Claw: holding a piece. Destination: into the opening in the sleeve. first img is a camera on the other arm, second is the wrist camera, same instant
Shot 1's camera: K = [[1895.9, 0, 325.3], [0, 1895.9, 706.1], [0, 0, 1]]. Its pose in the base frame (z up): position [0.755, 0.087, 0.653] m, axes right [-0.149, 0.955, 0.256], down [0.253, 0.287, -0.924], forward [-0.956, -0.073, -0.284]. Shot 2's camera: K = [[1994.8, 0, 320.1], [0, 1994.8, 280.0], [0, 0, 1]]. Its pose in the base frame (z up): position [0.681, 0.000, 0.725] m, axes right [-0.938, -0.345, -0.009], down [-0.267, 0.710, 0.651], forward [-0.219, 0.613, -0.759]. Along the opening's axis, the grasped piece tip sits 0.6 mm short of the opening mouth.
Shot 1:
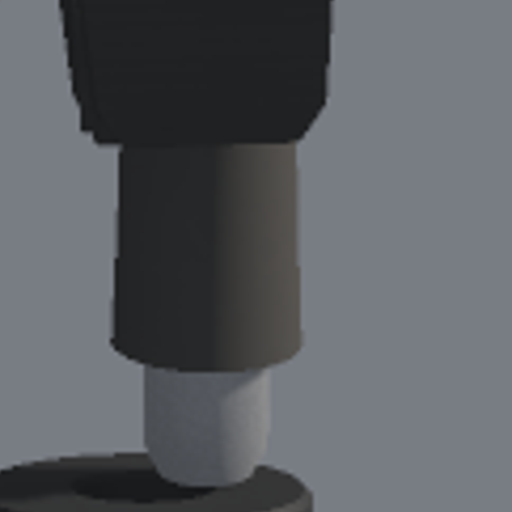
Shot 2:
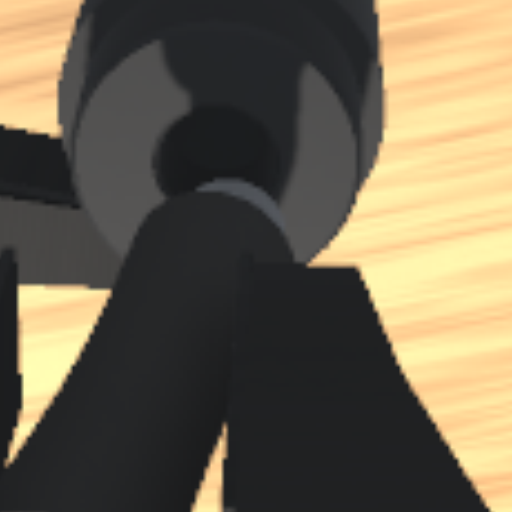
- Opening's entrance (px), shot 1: [142, 485]
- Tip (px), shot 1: [205, 468]
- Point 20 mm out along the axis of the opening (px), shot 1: [138, 60]
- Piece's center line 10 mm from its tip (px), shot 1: [207, 273]
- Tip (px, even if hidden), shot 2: [237, 219]
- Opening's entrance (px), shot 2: [216, 163]
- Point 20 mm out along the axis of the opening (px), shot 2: [198, 328]
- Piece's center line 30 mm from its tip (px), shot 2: [101, 492]
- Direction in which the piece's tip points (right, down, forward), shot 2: [0.17, -0.43, 0.89]
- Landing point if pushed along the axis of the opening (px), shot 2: [237, 215]
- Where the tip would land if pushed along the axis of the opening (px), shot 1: [205, 479]
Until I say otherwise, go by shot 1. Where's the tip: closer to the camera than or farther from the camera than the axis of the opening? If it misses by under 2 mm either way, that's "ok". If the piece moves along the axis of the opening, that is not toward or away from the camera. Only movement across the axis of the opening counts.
ok
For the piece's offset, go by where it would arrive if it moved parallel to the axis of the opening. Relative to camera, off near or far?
Far
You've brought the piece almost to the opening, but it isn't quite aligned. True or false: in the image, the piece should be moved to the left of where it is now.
True
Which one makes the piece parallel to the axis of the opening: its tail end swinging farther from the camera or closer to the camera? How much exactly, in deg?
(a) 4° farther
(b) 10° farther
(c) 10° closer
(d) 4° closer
b
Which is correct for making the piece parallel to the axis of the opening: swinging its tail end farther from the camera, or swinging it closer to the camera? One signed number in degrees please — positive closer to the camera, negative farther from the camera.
-10
